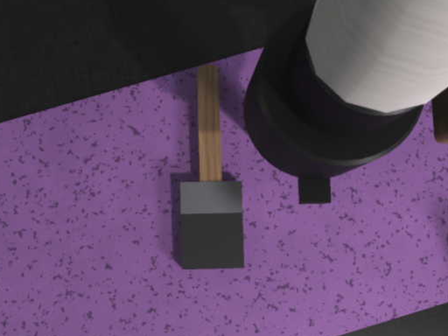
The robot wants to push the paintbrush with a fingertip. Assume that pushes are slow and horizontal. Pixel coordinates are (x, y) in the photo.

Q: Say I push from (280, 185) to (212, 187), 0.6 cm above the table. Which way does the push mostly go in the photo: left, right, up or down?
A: left

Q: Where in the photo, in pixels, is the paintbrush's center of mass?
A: (210, 187)

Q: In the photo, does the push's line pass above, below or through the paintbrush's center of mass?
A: Through it

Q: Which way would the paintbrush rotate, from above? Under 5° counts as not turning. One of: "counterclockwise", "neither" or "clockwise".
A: neither
